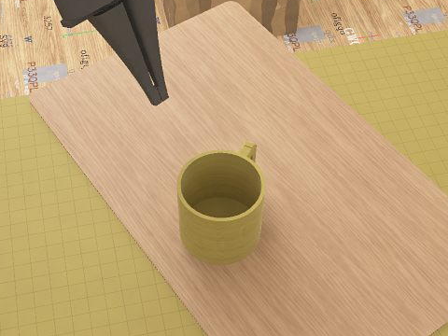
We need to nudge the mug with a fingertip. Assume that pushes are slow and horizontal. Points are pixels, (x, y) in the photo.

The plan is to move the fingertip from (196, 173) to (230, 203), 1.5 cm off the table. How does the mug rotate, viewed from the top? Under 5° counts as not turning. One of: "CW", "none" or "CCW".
CW
